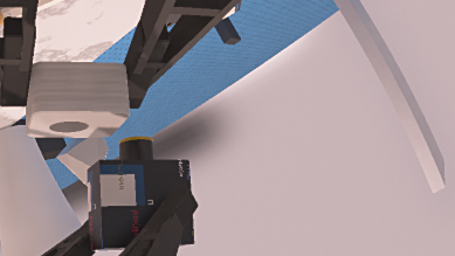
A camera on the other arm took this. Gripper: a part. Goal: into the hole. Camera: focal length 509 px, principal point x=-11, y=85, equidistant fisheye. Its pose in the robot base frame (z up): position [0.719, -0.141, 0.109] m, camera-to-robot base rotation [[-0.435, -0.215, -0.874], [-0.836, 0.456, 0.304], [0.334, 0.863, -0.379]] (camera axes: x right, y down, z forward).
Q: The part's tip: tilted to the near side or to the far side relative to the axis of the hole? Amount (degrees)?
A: 0°
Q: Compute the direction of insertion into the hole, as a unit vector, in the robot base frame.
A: [-0.11, -0.33, -0.94]
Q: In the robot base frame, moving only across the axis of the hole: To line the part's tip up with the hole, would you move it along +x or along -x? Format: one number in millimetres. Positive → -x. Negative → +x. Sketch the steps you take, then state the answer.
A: Move right ≈ -22.3 mm, along [-0.22, -0.91, 0.35]
Move to the far side ≈ -22.0 mm, along [-0.97, 0.24, 0.03]
x: -22.3 × -0.22 + -22.0 × -0.97 = 26.2 mm
So: -26.2
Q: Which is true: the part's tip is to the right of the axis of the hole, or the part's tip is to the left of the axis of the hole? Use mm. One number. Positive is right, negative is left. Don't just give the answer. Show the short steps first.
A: Tip at x=135, y=140, hole at x=68, y=127
Gap along the axis ≈ 0.2 mm
Pushed straight in, it lands at x=135, y=139
Its miss has a component of 65.9 px right
Scale that way ≈ 2.96 px/mm
Offset = 65.9 / 2.96 = 22.3 mm
So: 22.3
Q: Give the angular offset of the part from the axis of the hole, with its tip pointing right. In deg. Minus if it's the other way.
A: 0
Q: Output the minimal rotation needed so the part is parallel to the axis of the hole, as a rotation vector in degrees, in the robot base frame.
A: [0, 0, 0]
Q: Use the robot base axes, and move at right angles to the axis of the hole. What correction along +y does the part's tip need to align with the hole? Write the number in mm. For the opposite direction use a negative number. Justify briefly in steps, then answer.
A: Move right ≈ -22.3 mm, along [-0.22, -0.91, 0.35]
Move to the far side ≈ -22.0 mm, along [-0.97, 0.24, 0.03]
y: -22.3 × -0.91 + -22.0 × 0.24 = 15.0 mm
So: 15.0
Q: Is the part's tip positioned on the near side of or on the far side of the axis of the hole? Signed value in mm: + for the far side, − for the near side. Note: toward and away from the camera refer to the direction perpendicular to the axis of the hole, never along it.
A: 22.0
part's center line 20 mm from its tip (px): x=139, y=196
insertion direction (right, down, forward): [0.01, -0.93, 0.35]
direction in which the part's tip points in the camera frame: [0.01, -0.93, 0.35]
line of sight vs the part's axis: 76°
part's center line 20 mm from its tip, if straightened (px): x=139, y=196
